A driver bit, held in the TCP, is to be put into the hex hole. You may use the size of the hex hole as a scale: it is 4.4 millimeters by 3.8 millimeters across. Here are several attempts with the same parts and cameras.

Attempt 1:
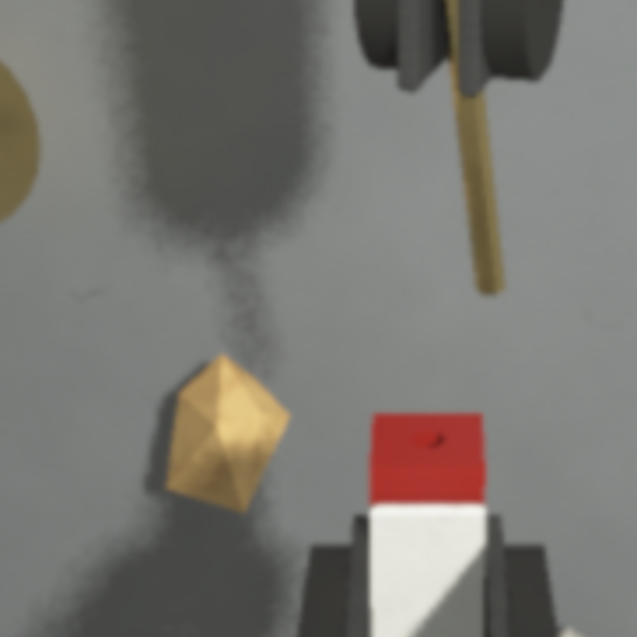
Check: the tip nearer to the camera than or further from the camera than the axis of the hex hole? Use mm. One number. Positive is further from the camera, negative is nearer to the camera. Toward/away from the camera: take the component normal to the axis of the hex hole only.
7.6
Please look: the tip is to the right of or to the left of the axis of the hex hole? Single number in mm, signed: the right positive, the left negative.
7.2

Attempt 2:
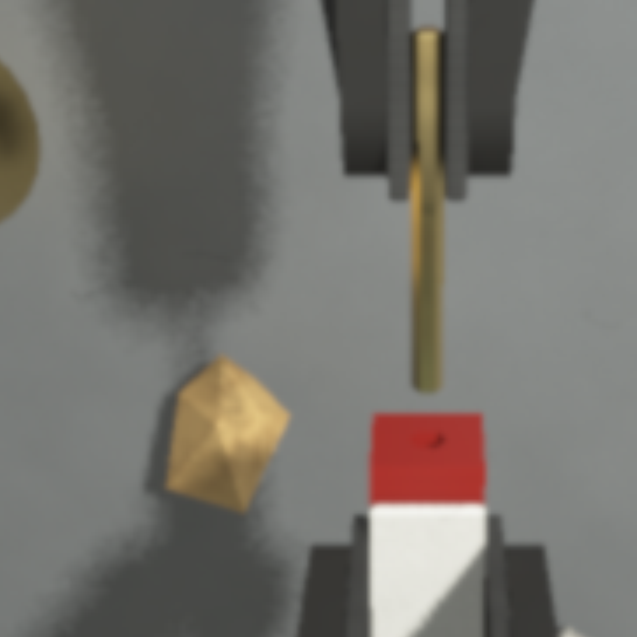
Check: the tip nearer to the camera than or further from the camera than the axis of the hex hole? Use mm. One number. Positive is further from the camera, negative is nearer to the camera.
0.0
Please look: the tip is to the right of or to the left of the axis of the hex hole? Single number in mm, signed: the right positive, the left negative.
0.0

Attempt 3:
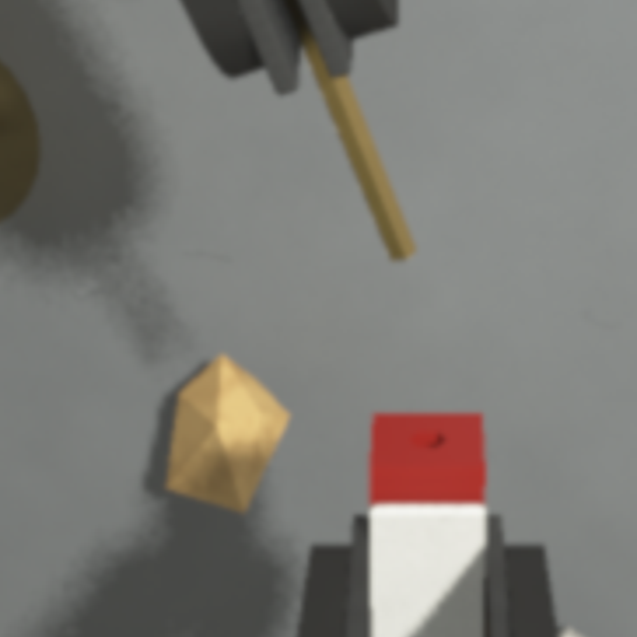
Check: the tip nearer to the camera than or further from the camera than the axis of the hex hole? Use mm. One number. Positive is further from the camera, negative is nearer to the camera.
-1.5
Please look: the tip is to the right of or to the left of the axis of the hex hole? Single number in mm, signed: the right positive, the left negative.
-2.7

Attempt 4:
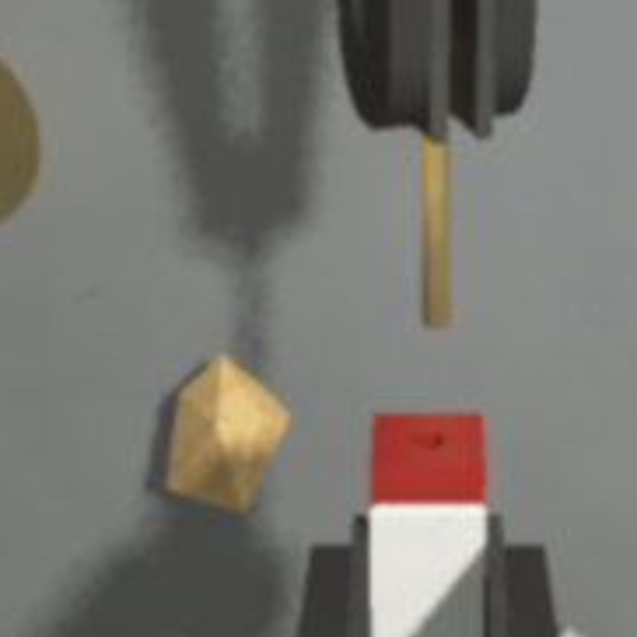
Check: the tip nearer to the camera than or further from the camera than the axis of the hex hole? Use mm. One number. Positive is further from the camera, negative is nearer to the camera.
19.7
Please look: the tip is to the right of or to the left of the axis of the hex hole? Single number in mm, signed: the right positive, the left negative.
1.1

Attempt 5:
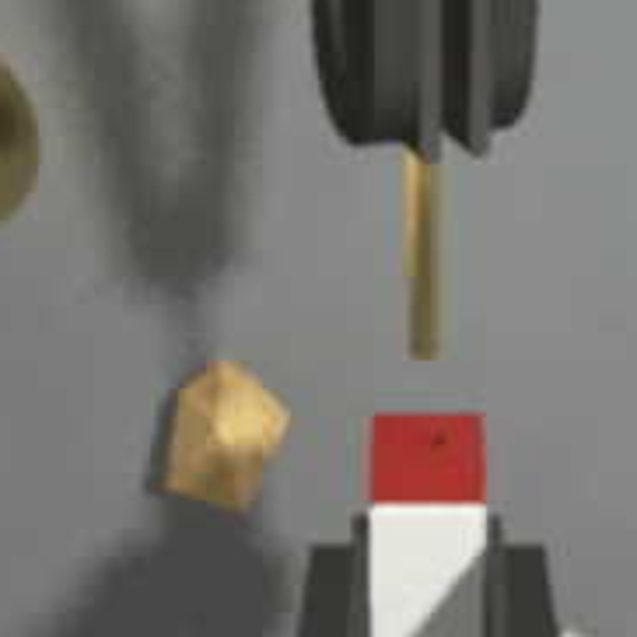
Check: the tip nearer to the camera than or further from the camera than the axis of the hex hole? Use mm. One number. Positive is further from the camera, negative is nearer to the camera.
0.0
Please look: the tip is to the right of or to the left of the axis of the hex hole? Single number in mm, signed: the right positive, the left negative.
-0.3

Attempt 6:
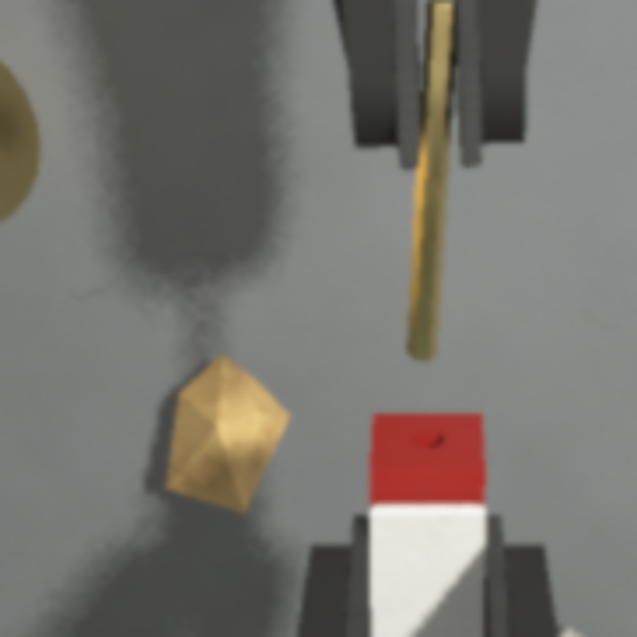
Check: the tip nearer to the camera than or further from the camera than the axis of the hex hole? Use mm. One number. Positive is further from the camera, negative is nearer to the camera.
4.0
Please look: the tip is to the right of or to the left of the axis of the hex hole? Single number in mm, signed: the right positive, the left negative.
-0.7

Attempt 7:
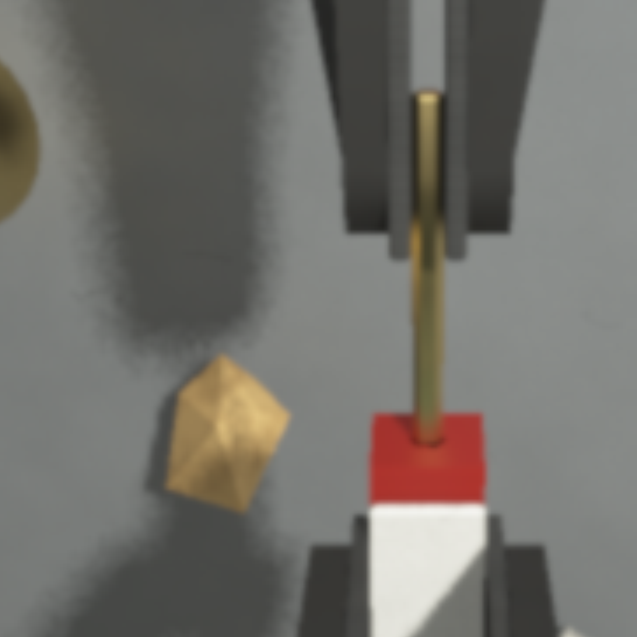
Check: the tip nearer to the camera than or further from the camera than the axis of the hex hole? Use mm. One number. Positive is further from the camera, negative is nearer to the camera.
0.0
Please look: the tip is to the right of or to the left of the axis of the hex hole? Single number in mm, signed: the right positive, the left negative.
0.0

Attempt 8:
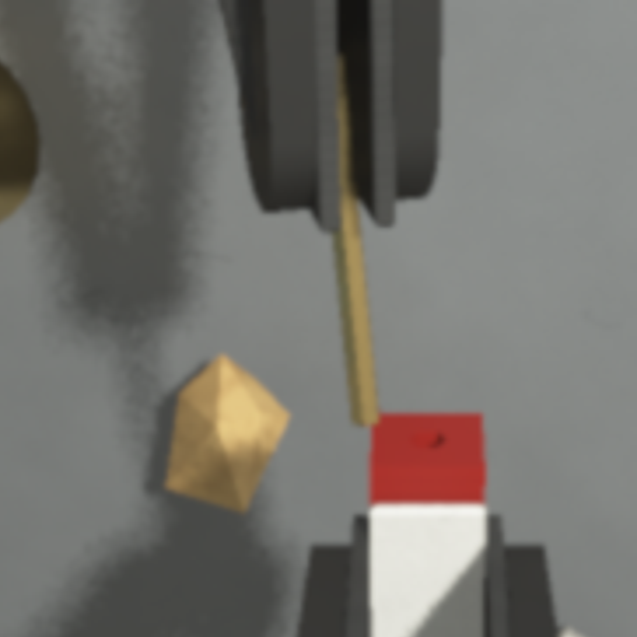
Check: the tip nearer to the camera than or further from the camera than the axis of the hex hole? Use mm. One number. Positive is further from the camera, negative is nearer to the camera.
-2.1
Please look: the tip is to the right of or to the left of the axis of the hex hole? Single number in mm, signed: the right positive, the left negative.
-7.1
